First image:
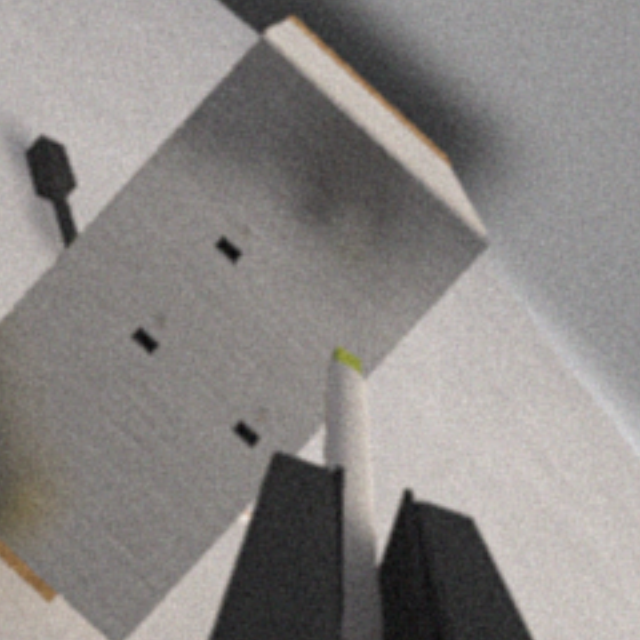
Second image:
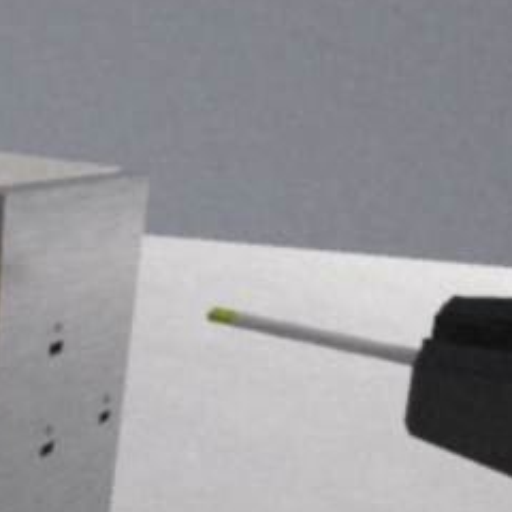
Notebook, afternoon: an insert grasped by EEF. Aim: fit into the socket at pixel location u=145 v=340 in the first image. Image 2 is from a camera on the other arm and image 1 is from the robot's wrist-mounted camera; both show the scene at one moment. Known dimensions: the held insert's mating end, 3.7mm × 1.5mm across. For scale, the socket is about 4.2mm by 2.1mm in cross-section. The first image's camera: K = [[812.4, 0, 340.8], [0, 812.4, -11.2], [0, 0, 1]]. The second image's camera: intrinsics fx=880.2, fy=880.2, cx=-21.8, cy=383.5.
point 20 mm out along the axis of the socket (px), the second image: (143, 481)
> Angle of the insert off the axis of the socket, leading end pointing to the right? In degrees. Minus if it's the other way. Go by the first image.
-1
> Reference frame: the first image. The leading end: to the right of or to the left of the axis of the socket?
right
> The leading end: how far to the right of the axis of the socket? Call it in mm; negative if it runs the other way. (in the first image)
+29.1
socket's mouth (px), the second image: (47, 449)
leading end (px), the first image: (346, 356)
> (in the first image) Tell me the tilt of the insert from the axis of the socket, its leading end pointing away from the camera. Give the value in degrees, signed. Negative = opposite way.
-1
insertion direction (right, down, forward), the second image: [-0.80, -0.24, 0.54]
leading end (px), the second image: (210, 313)
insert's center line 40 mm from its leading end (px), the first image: (350, 576)
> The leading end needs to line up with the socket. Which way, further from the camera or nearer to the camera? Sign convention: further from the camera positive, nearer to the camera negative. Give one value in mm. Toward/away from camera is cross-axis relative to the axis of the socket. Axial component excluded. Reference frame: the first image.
+16.3
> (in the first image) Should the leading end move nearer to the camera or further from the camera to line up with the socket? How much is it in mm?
further, 16.3 mm
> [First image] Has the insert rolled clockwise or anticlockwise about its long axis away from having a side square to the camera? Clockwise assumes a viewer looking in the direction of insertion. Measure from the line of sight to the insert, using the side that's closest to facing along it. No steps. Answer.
clockwise
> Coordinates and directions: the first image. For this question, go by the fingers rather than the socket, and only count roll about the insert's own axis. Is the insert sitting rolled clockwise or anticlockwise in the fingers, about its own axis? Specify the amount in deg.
Unclear from this view: somewhere between 18° clockwise and 9° anticlockwise. A closer look or another angle would help.
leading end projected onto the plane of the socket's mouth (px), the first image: (346, 299)
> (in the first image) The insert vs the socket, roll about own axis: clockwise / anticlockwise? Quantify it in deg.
Hard to tell from this view: somewhere between 7° clockwise and 21° anticlockwise. I'd look again from closer, or from another side.
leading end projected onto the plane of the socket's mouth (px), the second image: (111, 292)
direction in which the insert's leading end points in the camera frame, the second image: [-0.82, -0.25, 0.52]
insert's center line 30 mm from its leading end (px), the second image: (384, 351)
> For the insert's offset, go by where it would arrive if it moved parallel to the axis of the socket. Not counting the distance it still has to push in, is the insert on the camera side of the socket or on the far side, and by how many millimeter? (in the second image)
On the far side, 8.6 mm.
